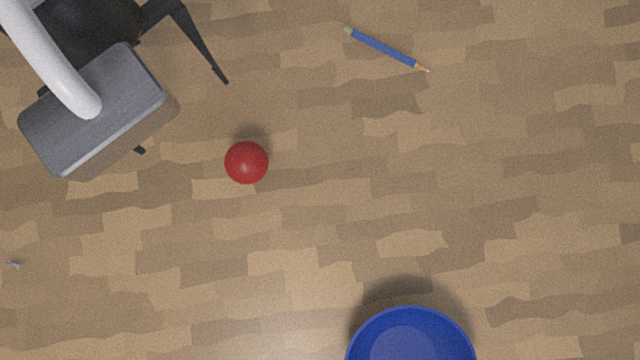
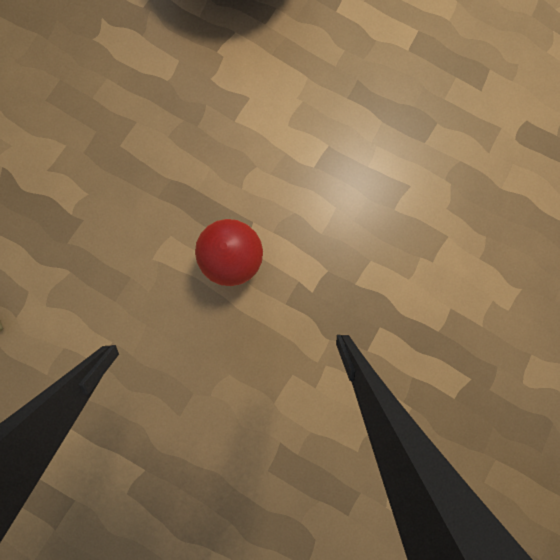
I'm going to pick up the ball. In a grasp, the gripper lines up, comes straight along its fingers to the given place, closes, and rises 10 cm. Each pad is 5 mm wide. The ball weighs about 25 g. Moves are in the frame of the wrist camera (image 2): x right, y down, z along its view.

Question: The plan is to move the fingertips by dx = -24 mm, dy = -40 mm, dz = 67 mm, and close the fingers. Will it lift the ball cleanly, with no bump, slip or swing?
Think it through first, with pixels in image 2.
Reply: Open fingertips: (147, 258) and (276, 254)
Their height above the table: 22 mm
Way in: clear.
The fingers overlap it by 20 mm from their tips.
Width at the pads: 42 mm
Once gripped, the pads press on it about 15° from head-on.
Weight: about 25 g
Center of mass: (229, 253)
The pads can hold that.
Answer: Yes.

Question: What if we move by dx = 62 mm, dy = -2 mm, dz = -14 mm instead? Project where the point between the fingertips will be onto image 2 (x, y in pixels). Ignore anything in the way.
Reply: (409, 347)

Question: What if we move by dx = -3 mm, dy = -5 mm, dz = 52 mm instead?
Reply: (241, 313)
